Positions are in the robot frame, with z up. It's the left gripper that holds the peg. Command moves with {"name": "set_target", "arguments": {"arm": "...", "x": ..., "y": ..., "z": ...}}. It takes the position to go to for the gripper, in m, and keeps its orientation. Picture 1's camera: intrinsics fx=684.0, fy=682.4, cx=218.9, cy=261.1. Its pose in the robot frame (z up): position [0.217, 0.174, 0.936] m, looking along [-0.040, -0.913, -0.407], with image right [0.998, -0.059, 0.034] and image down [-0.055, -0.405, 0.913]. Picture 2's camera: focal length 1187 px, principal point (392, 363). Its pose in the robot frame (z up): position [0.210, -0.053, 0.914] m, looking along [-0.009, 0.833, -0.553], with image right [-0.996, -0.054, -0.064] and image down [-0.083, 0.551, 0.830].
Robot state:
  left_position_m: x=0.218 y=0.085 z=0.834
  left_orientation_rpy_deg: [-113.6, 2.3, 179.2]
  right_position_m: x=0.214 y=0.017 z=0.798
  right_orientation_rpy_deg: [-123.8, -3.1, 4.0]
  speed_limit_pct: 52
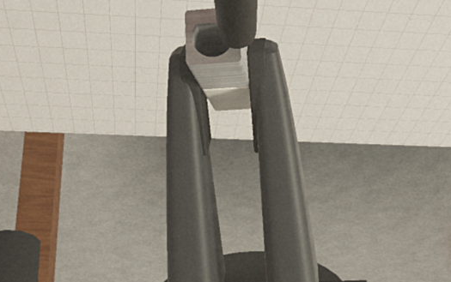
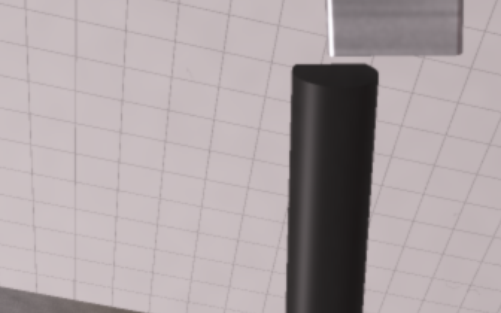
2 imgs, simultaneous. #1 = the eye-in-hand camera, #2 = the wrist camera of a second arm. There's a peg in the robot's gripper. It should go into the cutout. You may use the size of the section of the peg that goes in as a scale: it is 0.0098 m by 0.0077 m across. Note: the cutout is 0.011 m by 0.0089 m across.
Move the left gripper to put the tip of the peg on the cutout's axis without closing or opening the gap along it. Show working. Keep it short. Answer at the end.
Now at x=0.218 y=0.085 z=0.834
Move by x=-0.007 y=0.000 z=-0.001
x: 0.218 - 0.007 = 0.211
y: 0.085 + 0.000 = 0.085
z: 0.834 - 0.001 = 0.833
So: {"name": "set_target", "arguments": {"arm": "left", "x": 0.211, "y": 0.085, "z": 0.833}}
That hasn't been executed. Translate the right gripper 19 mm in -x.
{"name": "set_target", "arguments": {"arm": "right", "x": 0.195, "y": 0.017, "z": 0.798}}
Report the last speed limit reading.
52%
